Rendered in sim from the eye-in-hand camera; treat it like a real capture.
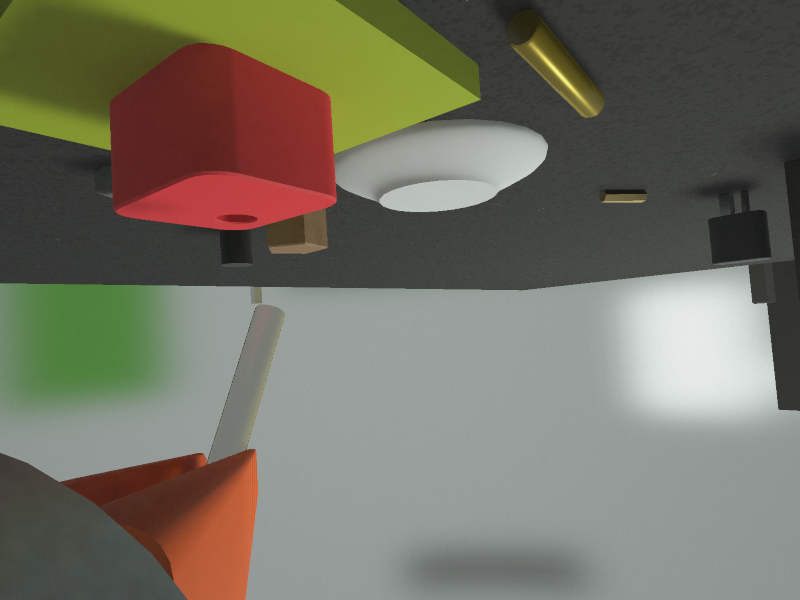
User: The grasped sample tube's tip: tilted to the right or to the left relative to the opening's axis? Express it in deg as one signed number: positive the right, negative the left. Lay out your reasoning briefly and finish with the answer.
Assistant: Tip at [270, 309]
30 mm back along its center line: [242, 404]
If it were straight, that would be at [275, 406]
The difference has a component of 33.4 px to the left
At about 3.49 px/mm, that's 33.4 / 3.49 = 9.6 mm
Its rear end leans asin(9.6 / 30) = 19° that way, so its tip points to the right
Answer: 19

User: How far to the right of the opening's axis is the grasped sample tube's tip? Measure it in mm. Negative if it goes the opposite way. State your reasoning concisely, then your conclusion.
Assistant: Tip at [270, 309], opening at [236, 219]
Gap along the axis ≈ 29.2 mm
Pushed straight in, it lands at [266, 217]
Its miss has a component of 29.4 px to the right
Scale that way ≈ 3.31 px/mm
Offset = 29.4 / 3.31 = 8.9 mm
Answer: 8.9

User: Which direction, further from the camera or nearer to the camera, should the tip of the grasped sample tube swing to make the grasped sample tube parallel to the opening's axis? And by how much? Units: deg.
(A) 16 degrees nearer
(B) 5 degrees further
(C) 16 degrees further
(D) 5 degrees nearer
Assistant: A

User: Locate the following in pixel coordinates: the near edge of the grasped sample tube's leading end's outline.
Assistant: [272, 305]

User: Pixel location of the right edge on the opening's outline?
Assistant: [256, 219]

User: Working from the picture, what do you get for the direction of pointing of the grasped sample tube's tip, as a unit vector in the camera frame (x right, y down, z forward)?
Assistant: [0.17, -0.91, 0.39]
